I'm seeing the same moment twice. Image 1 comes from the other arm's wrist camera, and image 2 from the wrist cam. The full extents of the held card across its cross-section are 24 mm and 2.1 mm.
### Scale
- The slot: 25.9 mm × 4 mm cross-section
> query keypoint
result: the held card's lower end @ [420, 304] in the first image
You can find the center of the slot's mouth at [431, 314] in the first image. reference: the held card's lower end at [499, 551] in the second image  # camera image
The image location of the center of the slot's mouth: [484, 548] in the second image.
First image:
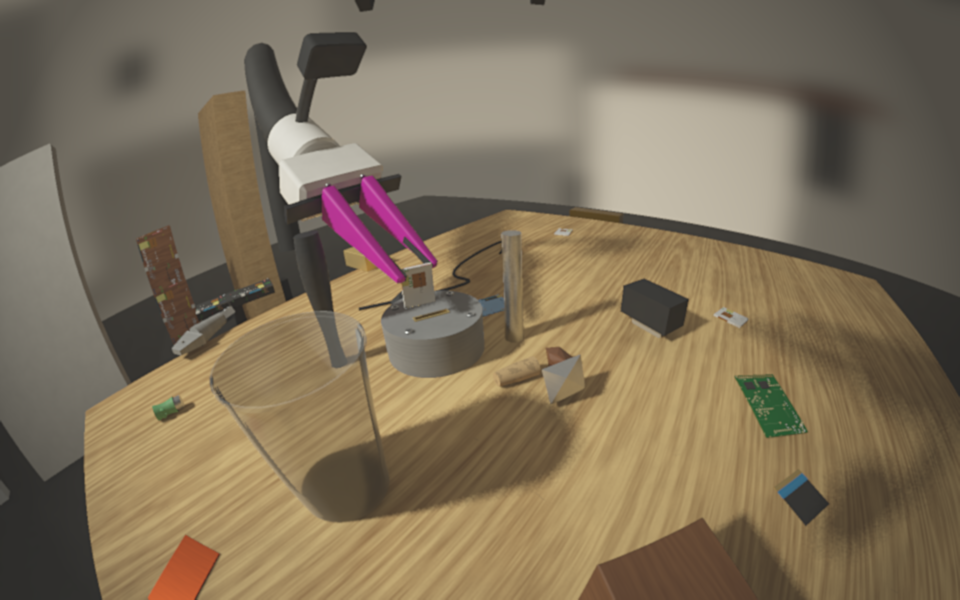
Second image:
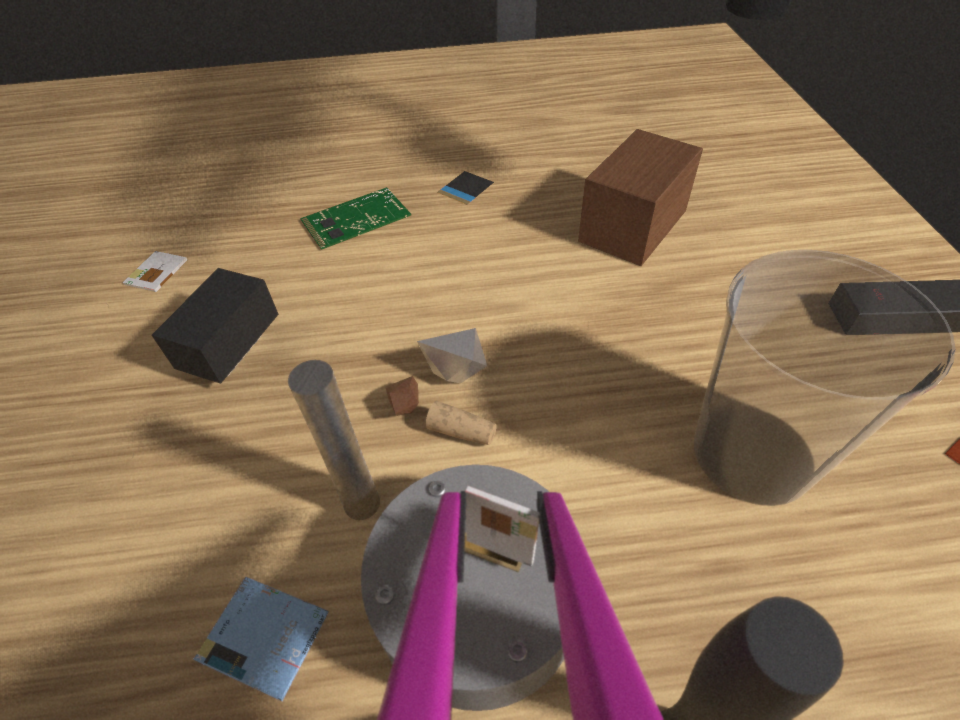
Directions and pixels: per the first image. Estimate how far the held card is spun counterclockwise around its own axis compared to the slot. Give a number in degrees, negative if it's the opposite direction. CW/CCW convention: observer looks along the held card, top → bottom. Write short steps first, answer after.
Across its bottom, its midline runs from [405, 307] to [434, 300]
Matched to the slot, that would run from [405, 308] to [434, 300]
So it's rolled about 1° clockwise
So: -1
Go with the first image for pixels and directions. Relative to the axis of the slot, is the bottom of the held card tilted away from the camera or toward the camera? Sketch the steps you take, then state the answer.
If it were straight, the held card would be seen about 64° from end-on
It's seen about 59° from end-on
Its top leans 64 - 59 = 5° toward the camera, so its bottom points away from the camera
So: away
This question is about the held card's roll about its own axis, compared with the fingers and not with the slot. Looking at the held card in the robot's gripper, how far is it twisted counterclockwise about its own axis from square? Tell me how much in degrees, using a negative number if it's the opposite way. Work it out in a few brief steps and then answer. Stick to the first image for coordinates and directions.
Across its bottom, its midline runs from [405, 307] to [434, 300]
Square in the fingers, that would run from [407, 310] to [431, 298]
So it's rolled about 23° clockwise
So: -23
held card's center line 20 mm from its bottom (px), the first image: [417, 281]
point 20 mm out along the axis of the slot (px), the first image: [427, 291]
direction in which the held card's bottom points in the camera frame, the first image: [0.02, 0.86, 0.51]
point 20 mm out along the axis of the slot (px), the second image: [483, 524]
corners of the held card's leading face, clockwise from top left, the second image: [469, 536], [533, 561], [531, 567], [466, 541]
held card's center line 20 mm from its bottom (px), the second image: [501, 521]
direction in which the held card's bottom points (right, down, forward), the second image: [0.00, 0.71, 0.71]
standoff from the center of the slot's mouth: 9.7 mm
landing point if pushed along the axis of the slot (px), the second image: [499, 562]
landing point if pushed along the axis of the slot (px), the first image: [421, 315]
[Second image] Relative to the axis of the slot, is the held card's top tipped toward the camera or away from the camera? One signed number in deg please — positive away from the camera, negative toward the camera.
5
